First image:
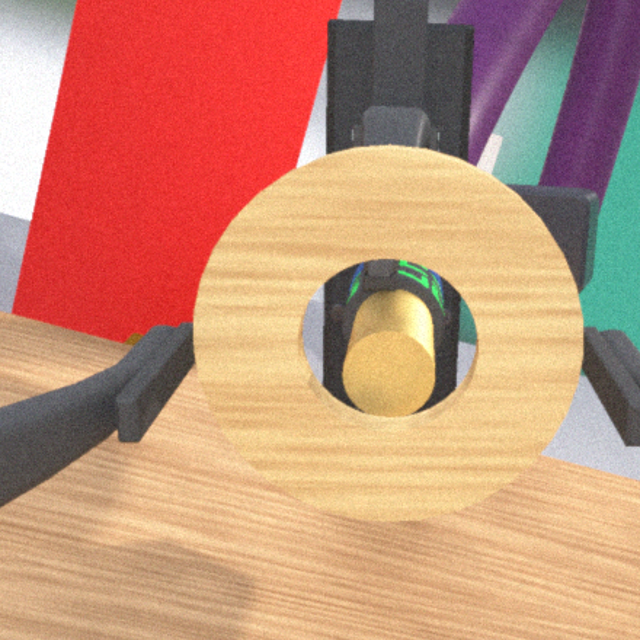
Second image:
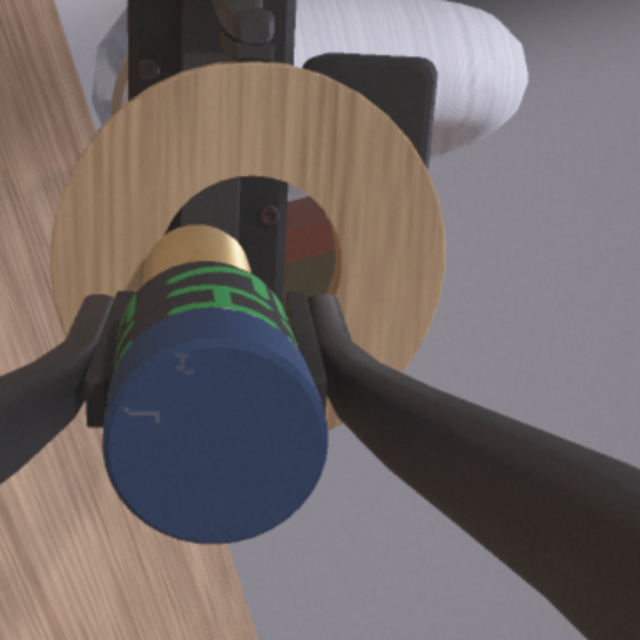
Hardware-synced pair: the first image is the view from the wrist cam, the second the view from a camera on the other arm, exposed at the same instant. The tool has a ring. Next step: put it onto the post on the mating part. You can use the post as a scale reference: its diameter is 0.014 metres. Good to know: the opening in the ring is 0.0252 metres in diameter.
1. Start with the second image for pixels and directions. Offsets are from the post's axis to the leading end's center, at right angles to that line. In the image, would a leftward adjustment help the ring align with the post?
Yes

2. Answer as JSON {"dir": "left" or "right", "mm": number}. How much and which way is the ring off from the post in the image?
{"dir": "right", "mm": 7.3}
